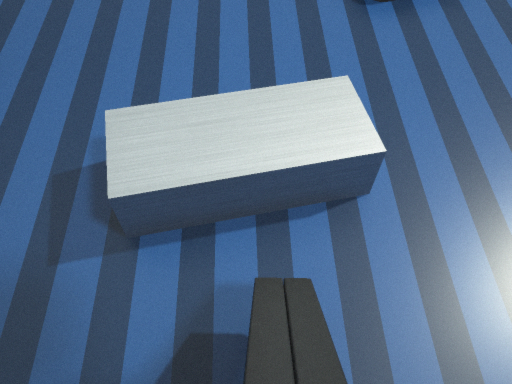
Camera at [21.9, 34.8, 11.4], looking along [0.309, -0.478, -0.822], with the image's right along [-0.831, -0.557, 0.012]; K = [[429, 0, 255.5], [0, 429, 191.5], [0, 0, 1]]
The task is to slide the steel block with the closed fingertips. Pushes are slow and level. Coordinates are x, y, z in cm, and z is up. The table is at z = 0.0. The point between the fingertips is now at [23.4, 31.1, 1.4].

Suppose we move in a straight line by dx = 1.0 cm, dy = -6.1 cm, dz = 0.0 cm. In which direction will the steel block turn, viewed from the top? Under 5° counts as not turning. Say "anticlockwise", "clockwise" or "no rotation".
anticlockwise
